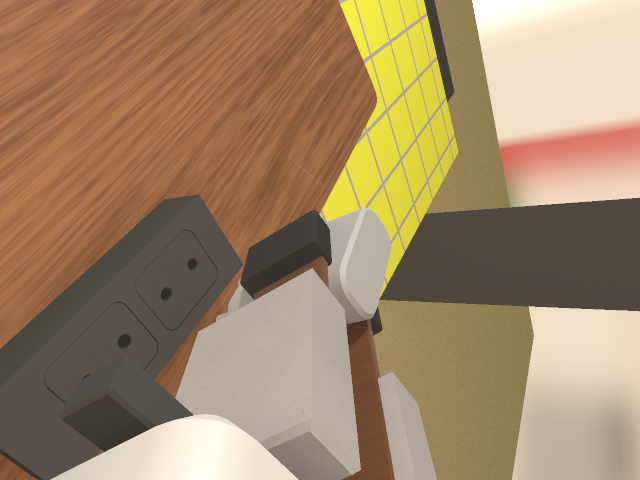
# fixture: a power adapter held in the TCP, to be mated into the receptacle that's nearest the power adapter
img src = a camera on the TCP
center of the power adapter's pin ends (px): x=231, y=302
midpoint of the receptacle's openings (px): x=180, y=279
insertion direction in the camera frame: [-0.82, 0.05, 0.57]
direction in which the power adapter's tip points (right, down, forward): [-0.79, 0.30, 0.54]
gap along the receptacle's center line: 41 mm
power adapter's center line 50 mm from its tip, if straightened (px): x=345, y=308
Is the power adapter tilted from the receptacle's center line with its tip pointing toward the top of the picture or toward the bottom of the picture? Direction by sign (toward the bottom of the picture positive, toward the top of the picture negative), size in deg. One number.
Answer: 15
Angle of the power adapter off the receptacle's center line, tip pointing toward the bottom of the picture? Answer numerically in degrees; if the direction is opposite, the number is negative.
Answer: 15
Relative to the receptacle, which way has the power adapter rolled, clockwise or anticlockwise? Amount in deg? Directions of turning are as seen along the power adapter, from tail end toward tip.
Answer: 0 deg
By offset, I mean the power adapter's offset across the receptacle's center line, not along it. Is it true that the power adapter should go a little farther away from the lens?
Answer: Yes
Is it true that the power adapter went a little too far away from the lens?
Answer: No
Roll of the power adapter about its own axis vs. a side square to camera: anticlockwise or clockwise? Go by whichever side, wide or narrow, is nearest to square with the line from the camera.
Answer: anticlockwise
